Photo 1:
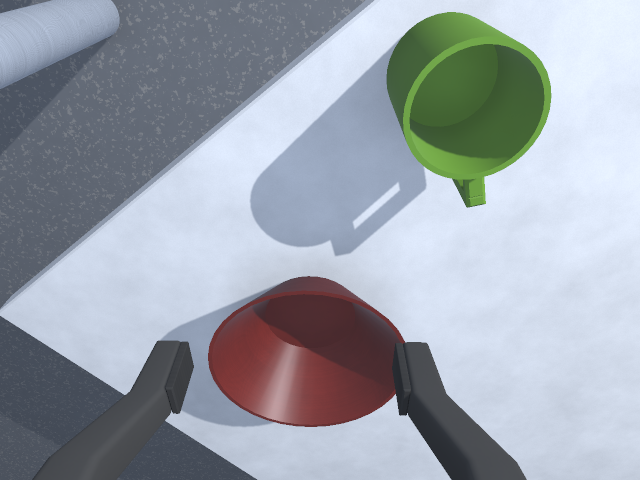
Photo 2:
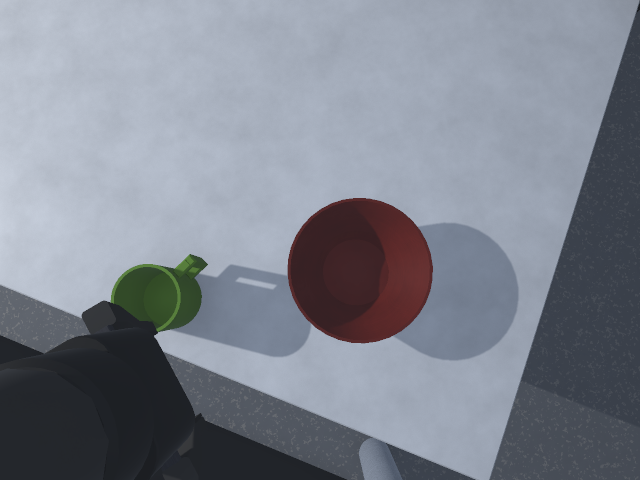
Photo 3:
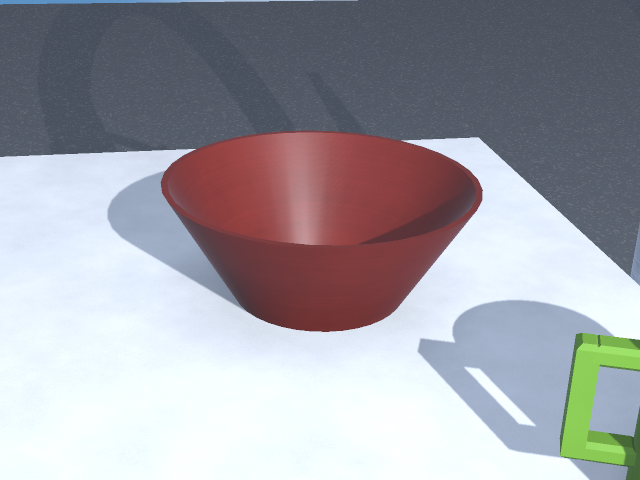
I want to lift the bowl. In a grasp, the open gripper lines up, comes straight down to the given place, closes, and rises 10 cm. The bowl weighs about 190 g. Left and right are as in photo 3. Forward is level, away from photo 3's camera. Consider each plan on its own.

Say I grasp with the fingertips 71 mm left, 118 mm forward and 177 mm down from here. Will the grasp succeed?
No

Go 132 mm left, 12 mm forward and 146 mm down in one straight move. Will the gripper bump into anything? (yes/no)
no
